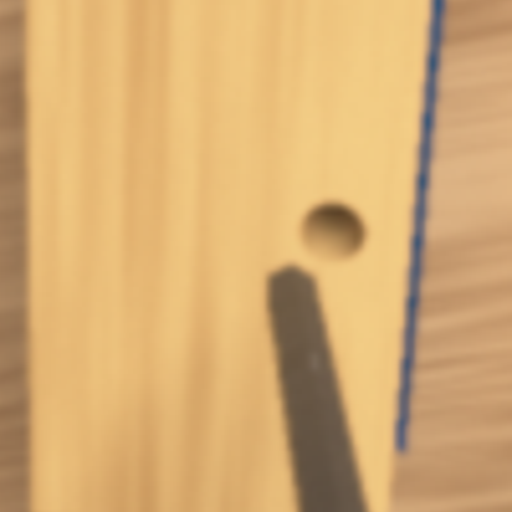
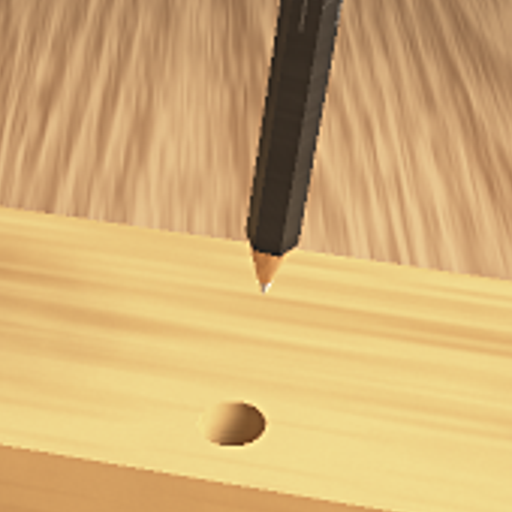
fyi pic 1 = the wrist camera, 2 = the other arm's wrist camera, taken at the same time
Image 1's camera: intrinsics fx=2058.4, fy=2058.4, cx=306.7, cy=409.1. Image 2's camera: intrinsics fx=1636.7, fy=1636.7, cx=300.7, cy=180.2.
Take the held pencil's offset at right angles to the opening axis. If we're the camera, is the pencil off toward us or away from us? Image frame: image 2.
away from us
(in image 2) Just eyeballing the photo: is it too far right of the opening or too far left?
It's too far right.
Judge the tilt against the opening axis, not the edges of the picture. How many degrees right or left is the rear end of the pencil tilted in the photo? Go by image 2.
6° right.
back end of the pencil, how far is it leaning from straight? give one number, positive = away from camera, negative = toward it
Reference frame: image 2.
-9°
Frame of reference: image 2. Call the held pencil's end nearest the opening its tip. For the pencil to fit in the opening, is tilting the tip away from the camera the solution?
No
